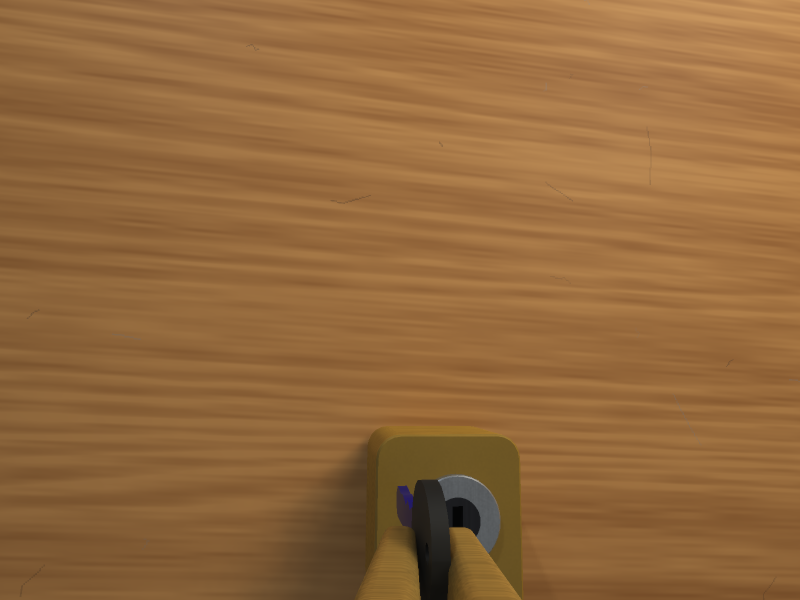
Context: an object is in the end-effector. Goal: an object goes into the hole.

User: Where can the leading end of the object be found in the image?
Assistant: [400, 498]
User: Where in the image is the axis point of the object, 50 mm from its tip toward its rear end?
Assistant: [432, 546]
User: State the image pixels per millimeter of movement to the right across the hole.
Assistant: 3.1
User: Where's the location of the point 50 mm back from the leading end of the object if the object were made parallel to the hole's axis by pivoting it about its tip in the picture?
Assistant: [433, 547]
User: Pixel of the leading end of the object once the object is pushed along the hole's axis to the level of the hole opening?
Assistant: [398, 494]
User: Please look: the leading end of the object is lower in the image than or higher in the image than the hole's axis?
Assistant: higher
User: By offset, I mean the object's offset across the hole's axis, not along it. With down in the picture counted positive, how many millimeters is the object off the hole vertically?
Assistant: -8.9 mm
